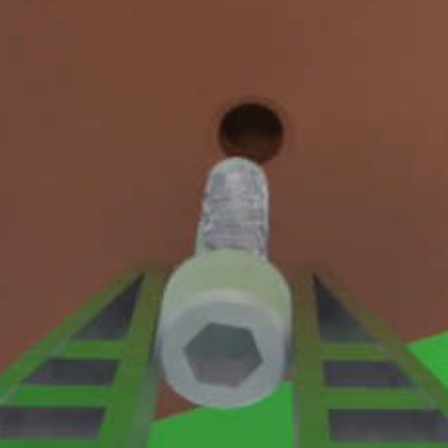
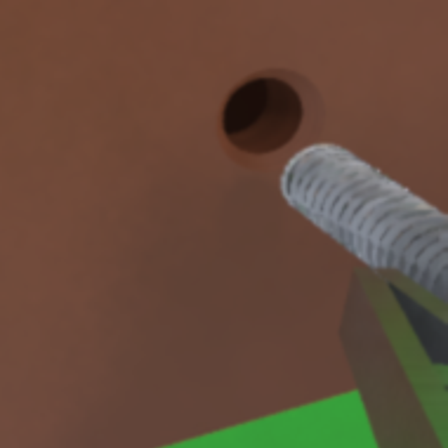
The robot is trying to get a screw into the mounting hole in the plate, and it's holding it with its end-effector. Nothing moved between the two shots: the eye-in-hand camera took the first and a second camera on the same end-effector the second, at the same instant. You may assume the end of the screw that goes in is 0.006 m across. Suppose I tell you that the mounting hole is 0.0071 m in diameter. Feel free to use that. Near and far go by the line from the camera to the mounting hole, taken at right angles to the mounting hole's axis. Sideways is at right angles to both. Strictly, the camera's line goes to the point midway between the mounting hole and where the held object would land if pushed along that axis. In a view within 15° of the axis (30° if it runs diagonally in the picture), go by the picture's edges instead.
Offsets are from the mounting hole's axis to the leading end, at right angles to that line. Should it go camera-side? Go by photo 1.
Yes.

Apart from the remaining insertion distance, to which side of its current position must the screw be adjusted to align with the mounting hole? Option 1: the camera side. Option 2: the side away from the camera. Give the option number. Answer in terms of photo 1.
1

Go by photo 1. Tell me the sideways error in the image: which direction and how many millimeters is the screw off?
Left, 1 mm

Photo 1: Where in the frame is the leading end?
(237, 184)

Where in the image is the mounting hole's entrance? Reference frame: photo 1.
(250, 138)

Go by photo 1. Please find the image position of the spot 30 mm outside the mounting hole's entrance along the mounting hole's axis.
(240, 287)

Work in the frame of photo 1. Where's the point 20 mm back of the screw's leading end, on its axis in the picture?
(226, 317)

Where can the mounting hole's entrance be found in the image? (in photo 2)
(270, 120)

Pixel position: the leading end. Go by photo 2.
(316, 176)

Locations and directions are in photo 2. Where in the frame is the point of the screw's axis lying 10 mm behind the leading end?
(411, 244)

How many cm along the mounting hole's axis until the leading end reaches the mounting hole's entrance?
0.8 cm

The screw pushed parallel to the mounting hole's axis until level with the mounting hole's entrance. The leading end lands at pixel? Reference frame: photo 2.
(255, 140)

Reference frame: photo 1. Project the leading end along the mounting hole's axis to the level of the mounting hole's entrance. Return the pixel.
(240, 154)

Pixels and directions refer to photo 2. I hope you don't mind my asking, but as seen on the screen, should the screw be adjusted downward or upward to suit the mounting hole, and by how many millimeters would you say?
Upward, 2 mm

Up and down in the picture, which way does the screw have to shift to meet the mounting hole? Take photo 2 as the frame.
Up
